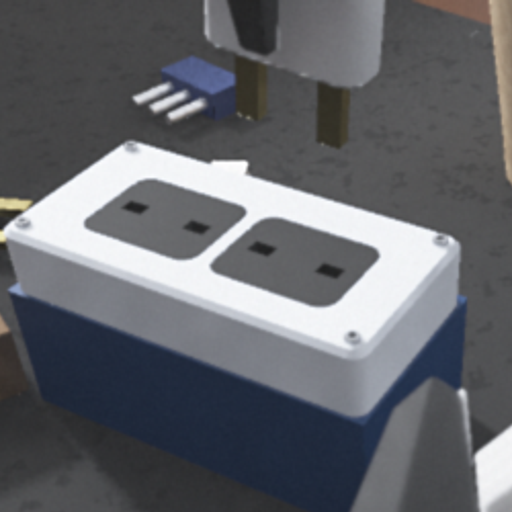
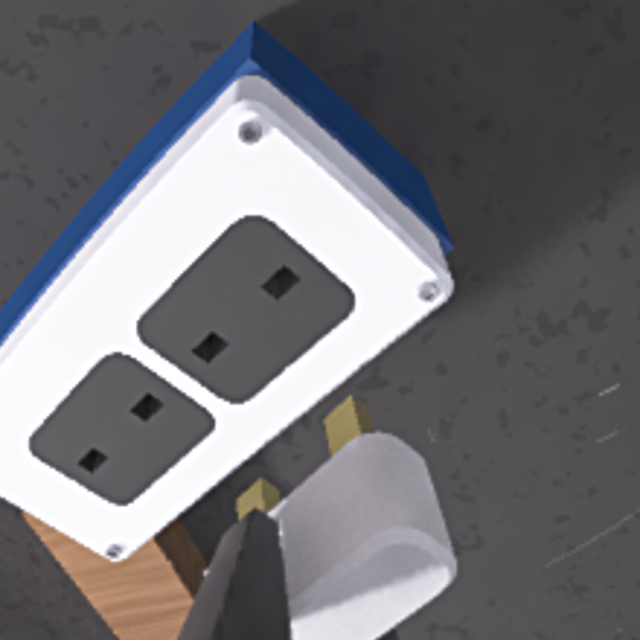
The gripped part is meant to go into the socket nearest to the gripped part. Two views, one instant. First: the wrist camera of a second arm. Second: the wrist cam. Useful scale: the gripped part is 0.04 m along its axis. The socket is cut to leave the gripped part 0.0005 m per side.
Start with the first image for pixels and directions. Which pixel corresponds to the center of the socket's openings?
(295, 259)
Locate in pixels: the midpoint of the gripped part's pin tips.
(291, 129)
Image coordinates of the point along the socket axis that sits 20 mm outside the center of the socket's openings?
(291, 195)
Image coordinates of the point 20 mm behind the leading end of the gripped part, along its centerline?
(292, 48)
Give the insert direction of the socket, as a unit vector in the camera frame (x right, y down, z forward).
[0.00, 0.71, 0.71]
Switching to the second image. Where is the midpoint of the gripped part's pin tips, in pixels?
(300, 453)
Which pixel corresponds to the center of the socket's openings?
(244, 315)
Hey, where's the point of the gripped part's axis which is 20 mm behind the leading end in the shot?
(311, 532)
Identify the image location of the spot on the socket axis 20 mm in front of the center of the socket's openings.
(241, 369)
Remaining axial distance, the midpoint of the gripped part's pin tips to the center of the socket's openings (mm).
44 mm
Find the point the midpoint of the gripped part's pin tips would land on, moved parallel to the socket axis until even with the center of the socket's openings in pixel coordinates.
(295, 318)
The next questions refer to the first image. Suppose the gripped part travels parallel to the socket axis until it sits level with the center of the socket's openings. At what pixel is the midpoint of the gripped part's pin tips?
(301, 282)
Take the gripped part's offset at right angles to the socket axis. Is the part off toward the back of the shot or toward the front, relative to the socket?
Toward the front
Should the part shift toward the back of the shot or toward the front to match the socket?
Toward the back
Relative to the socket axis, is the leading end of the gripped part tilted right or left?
left
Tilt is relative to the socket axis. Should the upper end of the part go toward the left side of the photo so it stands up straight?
Yes
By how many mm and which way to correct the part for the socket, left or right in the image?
1 mm left
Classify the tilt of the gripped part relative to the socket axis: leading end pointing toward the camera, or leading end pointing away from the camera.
away
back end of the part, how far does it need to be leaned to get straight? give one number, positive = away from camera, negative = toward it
+3°
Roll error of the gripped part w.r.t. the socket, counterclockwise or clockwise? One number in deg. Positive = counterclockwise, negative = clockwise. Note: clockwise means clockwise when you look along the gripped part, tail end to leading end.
+2
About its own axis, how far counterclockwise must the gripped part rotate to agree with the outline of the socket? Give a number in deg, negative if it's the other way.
-2
